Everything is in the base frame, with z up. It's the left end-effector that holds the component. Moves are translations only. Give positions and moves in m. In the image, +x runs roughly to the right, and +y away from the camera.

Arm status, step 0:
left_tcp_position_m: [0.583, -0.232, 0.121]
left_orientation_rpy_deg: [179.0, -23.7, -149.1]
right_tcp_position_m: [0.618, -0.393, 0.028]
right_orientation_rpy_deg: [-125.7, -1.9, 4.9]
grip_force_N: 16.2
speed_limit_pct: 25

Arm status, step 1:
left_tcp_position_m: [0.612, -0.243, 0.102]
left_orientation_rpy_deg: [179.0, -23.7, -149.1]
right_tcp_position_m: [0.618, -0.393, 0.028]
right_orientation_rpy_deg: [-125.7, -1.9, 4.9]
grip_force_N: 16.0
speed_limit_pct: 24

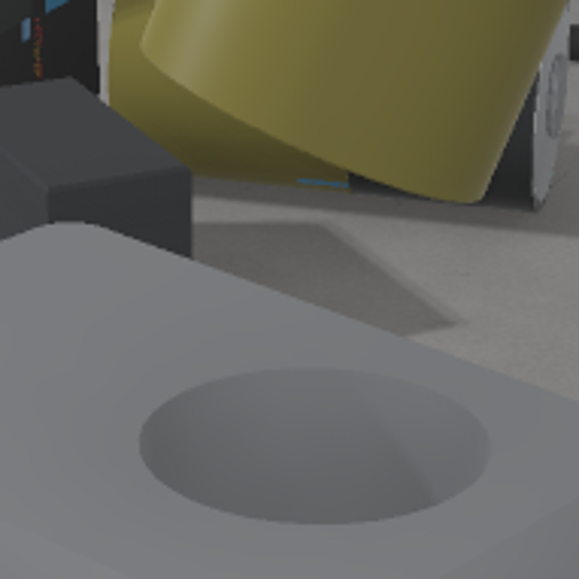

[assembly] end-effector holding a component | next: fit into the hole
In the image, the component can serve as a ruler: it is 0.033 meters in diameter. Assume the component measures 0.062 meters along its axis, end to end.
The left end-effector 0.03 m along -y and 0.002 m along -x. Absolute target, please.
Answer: [0.610, -0.273, 0.102]
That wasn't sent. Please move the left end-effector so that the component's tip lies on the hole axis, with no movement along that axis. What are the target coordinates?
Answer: [0.613, -0.244, 0.102]
